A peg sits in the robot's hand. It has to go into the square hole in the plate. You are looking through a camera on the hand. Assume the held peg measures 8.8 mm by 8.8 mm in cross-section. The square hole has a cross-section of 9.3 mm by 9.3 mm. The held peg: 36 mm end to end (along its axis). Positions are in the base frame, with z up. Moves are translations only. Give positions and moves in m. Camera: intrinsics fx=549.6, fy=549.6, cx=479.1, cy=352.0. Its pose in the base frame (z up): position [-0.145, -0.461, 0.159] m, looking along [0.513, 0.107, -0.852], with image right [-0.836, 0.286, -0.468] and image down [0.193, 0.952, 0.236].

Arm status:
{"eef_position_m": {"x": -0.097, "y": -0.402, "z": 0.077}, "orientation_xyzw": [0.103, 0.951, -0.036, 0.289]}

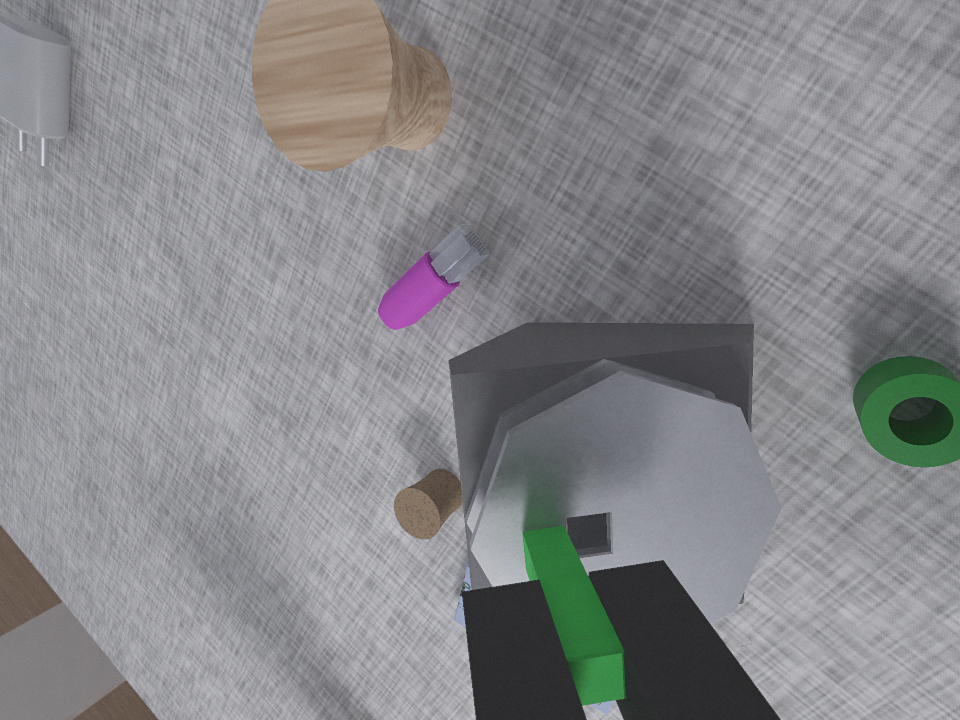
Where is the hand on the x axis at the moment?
-0.097 m

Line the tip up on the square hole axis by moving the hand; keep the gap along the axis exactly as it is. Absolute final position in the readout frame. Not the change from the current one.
{"x": -0.105, "y": -0.401, "z": 0.071}
